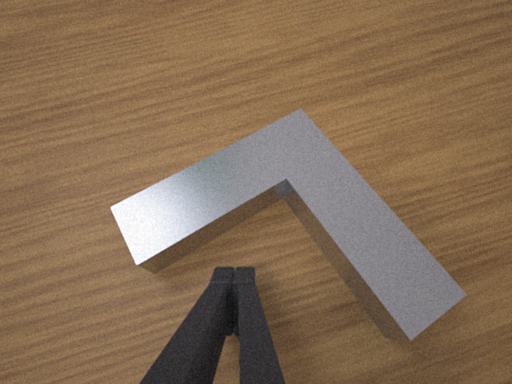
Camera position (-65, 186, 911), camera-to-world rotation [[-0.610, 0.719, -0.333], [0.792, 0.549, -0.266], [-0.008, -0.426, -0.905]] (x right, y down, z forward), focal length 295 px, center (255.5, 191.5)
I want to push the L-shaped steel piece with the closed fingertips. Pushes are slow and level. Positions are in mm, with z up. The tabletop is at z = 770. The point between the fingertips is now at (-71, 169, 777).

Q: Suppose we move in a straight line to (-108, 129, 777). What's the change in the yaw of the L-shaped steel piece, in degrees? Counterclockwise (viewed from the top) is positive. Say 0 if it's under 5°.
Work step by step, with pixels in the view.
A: The push goes from (235, 291) to (220, 181).
In the view, it goes mostly up.
The center of mass is at (284, 208).
The push's line passes left of the center of mass.
Pushing up, left of the center of mass, turns it clockwise.
Answer: -30
